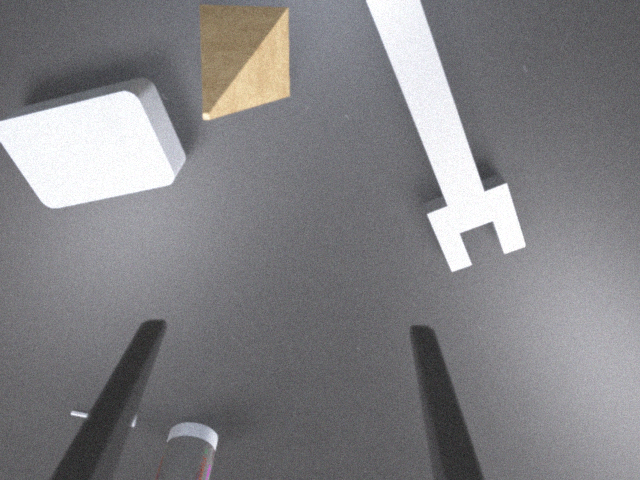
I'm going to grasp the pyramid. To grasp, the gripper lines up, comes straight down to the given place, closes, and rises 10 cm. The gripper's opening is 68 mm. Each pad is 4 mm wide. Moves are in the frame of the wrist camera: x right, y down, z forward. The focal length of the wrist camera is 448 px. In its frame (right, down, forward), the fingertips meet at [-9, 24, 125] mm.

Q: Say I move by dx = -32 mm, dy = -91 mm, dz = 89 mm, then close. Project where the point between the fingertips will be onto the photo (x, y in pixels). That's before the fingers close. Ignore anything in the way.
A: [234, 99]

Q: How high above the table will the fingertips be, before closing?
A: 59 mm

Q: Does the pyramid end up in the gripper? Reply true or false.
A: true
